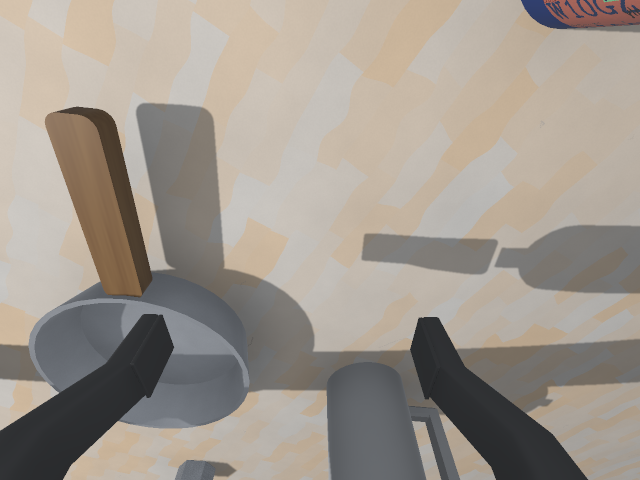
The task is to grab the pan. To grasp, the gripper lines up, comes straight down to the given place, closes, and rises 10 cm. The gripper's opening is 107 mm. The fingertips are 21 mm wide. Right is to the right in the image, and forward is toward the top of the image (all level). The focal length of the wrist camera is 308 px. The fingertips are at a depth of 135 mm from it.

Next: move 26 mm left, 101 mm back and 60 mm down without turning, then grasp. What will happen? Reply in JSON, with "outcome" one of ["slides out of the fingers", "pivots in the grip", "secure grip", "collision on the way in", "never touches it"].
{"outcome": "pivots in the grip"}

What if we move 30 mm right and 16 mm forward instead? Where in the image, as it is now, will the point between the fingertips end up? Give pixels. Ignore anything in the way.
(362, 305)
